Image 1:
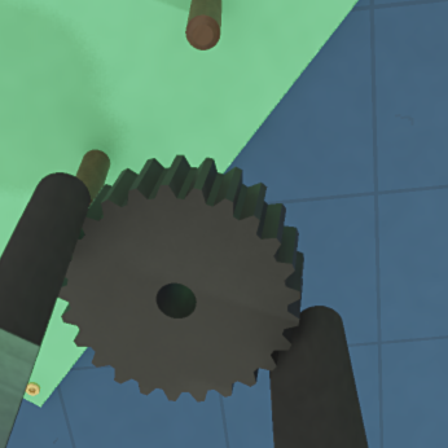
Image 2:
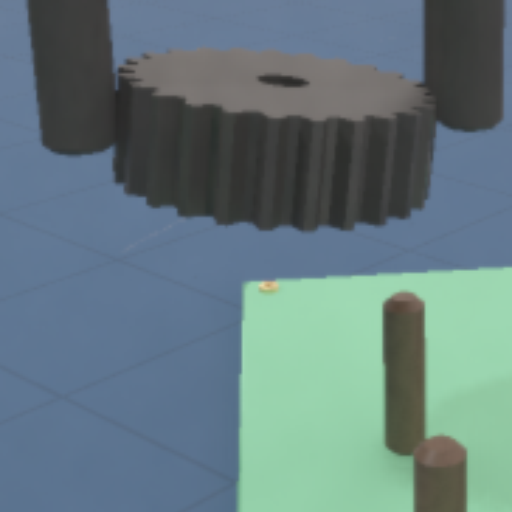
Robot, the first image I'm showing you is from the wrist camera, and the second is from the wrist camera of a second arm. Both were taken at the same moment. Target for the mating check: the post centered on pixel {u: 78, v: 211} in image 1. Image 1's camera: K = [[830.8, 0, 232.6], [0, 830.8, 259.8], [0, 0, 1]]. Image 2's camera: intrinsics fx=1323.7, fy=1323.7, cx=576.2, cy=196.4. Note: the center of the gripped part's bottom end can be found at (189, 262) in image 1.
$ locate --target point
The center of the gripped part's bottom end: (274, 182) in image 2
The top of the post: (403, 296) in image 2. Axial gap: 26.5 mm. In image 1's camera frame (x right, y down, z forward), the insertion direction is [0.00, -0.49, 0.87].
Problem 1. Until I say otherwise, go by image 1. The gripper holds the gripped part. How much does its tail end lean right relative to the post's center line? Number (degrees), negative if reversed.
-7

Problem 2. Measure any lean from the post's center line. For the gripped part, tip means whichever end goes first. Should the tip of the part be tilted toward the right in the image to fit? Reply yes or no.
no

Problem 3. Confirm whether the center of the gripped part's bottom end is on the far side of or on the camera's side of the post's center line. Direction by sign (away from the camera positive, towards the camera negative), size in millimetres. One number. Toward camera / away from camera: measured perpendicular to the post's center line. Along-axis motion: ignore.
-8.6

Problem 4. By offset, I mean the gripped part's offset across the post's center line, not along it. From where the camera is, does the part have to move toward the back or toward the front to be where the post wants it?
back

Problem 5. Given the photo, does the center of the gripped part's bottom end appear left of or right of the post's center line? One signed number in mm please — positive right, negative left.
24.6

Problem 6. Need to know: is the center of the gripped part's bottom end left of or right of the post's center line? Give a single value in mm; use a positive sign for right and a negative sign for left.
24.6
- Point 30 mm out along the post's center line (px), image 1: (53, 280)
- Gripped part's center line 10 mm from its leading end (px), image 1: (180, 287)
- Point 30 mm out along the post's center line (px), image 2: (401, 121)
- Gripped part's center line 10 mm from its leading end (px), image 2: (280, 114)
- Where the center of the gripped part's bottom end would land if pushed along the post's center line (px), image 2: (282, 349)
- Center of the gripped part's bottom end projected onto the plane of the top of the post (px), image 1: (195, 202)

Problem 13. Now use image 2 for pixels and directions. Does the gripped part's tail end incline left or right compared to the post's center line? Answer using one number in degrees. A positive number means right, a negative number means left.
7

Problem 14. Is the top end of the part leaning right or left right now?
Right
